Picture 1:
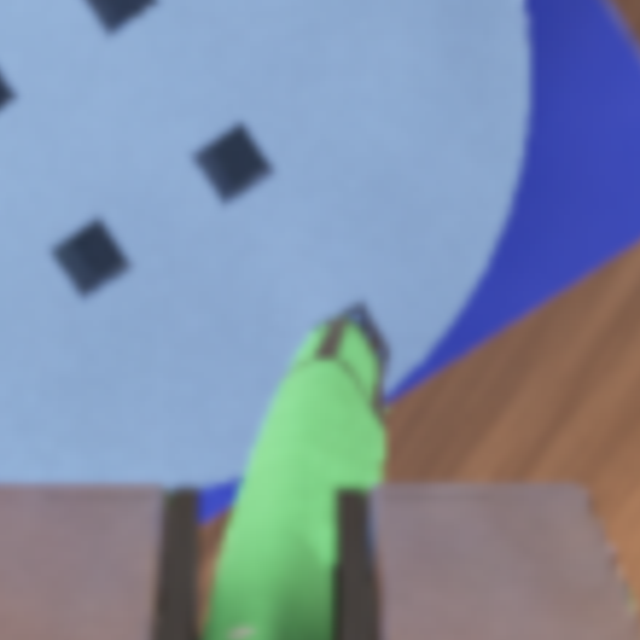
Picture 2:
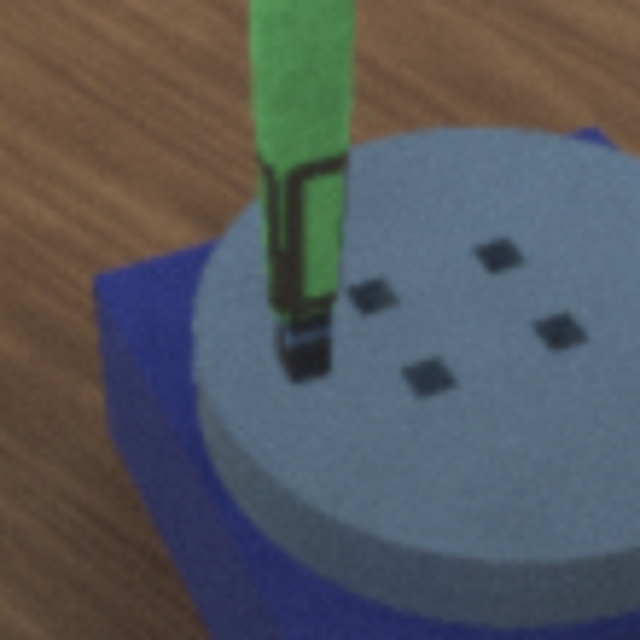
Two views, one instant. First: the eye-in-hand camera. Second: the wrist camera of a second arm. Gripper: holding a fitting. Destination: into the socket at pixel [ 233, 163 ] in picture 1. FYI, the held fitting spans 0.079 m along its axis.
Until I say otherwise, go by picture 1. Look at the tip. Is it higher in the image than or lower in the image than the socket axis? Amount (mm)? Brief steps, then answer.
Tip at (352, 336), socket at (233, 163)
Gap along the axis ≈ 7.6 mm
Pushed straight in, it lands at (357, 312)
Its miss has a component of 147.5 px toward the bottom of the picture
Scale that way ≈ 15.39 px/mm
Offset = 147.5 / 15.39 = 9.6 mm
=> 9.6 mm lower
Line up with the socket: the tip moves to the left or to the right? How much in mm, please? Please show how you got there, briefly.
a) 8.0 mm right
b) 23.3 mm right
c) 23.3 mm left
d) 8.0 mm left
Tip at (352, 336), socket at (233, 163)
Gap along the axis ≈ 7.6 mm
Pushed straight in, it lands at (357, 312)
Its miss has a component of 124.6 px to the right
Scale that way ≈ 15.56 px/mm
Offset = 124.6 / 15.56 = 8.0 mm
=> d
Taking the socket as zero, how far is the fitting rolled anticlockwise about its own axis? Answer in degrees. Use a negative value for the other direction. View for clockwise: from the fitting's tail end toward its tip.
-4
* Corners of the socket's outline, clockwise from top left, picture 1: (190, 155), (241, 120), (276, 172), (225, 206)
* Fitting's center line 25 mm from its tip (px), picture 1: (329, 426)
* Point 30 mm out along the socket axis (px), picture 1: (187, 242)
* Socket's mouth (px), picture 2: (428, 377)
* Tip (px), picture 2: (303, 368)
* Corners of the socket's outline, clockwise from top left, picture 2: (397, 369), (438, 355), (460, 385), (418, 399)
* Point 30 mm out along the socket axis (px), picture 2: (445, 101)
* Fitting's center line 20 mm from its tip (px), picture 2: (302, 178)
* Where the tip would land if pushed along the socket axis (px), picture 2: (303, 432)
